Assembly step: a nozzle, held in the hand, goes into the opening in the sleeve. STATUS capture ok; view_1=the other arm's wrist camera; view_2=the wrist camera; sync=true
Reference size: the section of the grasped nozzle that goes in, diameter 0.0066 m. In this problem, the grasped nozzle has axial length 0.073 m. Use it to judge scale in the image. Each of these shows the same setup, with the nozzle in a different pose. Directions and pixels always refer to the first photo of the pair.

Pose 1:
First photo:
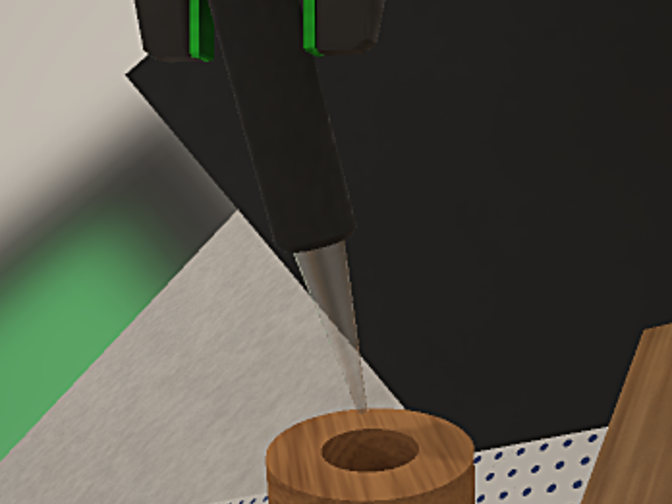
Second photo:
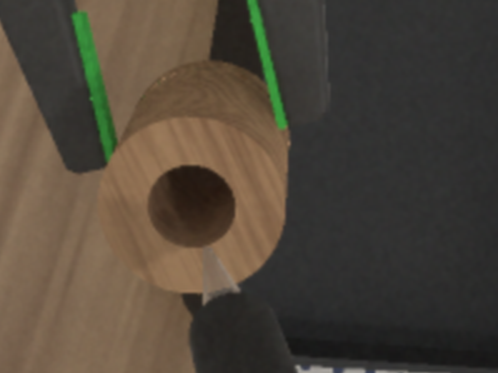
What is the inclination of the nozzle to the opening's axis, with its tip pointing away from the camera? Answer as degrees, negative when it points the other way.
-2
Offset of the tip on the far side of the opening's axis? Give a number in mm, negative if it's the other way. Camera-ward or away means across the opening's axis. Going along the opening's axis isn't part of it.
5.6
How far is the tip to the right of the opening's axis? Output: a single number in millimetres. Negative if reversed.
-0.8
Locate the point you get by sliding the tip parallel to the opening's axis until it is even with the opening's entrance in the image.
(363, 430)
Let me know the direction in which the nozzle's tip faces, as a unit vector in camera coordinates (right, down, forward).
[0.24, 0.95, 0.19]
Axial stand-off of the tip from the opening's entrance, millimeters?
2.6 mm

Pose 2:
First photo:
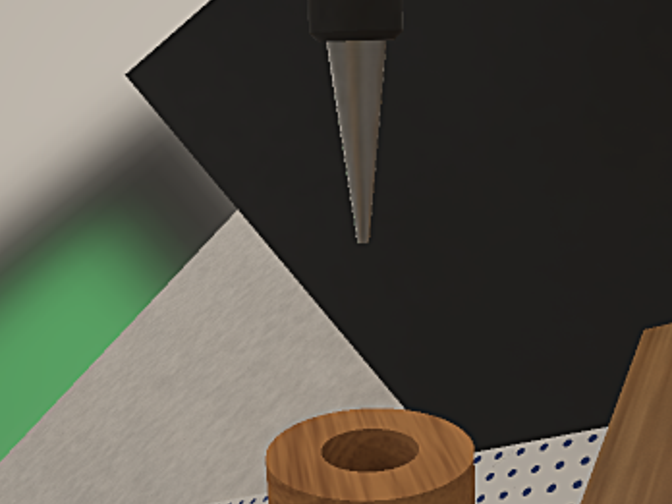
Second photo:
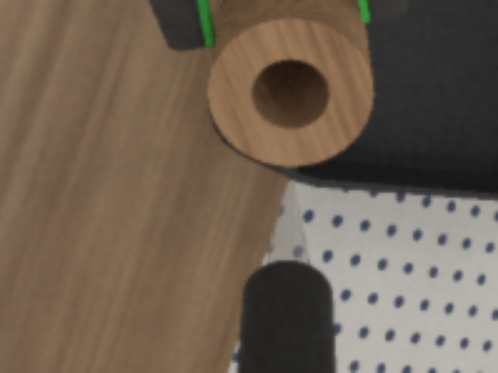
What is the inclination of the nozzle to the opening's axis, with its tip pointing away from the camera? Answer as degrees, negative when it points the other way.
0
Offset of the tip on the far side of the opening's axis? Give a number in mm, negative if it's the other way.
0.0
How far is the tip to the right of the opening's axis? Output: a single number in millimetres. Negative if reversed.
0.0
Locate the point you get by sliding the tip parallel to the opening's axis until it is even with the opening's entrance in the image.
(370, 449)
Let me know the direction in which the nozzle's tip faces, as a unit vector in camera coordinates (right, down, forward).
[0.03, 0.97, 0.23]
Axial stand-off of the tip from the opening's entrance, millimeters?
26.0 mm

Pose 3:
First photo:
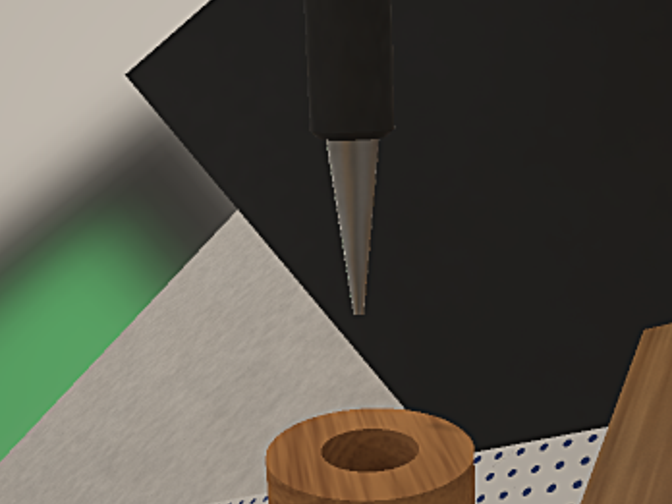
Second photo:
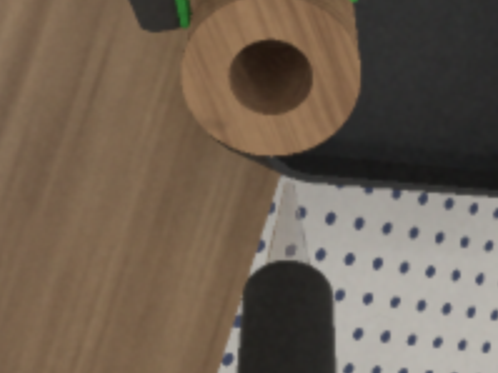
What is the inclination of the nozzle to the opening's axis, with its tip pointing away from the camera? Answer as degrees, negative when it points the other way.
0
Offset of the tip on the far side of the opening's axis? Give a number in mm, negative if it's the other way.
9.0
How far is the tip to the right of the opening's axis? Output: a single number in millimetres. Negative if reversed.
-0.9
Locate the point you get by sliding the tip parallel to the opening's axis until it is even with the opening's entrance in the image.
(362, 419)
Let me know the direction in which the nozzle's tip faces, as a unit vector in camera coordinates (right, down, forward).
[0.03, 0.97, 0.23]
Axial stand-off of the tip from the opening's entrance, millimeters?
14.7 mm

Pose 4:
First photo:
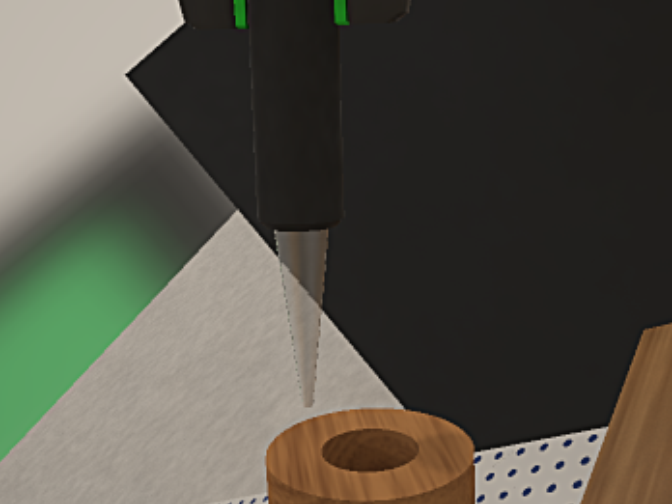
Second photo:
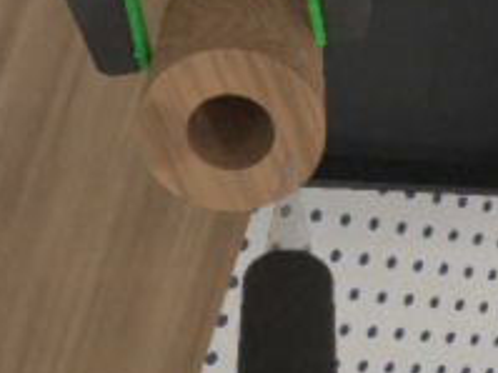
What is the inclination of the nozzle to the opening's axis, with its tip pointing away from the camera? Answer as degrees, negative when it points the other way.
-3
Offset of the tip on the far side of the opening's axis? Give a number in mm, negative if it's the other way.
3.1
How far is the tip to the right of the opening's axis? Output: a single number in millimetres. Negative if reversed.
-7.5
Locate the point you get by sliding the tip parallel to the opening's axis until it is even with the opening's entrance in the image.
(309, 441)
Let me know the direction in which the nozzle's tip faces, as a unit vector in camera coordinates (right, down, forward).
[0.02, 0.98, 0.19]
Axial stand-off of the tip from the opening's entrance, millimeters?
4.8 mm

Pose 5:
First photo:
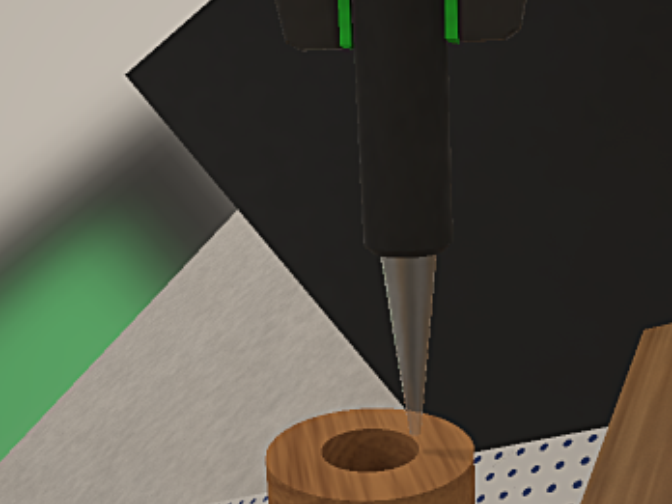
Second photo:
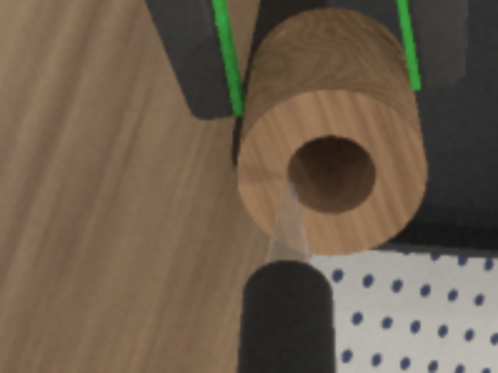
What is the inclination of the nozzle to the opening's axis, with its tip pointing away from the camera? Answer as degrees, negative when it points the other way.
-2
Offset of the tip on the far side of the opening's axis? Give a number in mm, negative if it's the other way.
-0.6
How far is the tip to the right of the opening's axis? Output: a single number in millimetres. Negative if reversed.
5.6
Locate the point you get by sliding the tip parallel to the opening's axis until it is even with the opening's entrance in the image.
(415, 450)
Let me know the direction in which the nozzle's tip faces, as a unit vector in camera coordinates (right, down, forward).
[0.04, 0.98, 0.20]
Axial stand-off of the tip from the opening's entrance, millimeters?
2.2 mm
